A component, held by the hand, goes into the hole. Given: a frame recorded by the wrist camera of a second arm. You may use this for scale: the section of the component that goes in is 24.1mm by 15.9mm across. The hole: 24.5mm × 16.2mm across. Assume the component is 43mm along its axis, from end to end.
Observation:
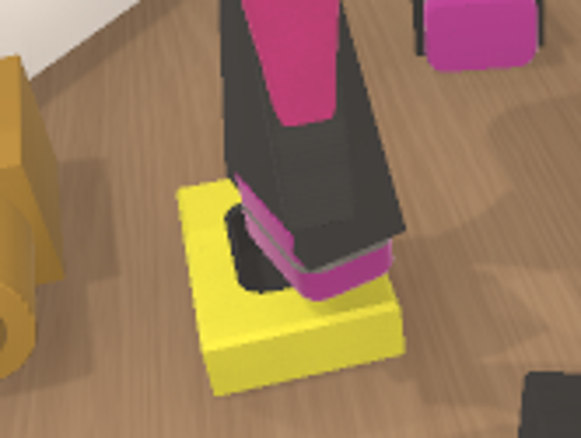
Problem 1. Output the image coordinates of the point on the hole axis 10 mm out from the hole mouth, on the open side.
(274, 187)

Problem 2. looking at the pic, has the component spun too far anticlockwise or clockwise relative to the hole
anticlockwise

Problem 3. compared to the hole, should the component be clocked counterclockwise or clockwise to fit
clockwise

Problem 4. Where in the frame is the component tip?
(319, 248)

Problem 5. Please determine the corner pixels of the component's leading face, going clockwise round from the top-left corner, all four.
(245, 229), (328, 196), (398, 268), (310, 307)

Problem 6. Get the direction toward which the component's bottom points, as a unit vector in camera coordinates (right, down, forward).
[0.06, 0.71, 0.70]

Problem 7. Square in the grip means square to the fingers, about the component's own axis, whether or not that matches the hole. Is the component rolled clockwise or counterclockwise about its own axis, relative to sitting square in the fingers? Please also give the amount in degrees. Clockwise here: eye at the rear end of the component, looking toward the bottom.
counterclockwise, 17 deg

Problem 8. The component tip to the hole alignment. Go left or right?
left

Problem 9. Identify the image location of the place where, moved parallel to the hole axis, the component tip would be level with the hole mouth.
(322, 265)

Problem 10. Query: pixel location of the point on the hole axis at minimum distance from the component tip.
(281, 221)

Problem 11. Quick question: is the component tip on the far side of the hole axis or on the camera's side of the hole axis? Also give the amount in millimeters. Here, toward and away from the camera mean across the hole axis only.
camera's side, 9 mm

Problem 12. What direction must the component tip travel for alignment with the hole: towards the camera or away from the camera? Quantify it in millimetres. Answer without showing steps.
away, 9 mm

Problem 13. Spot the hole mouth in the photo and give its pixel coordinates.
(284, 238)
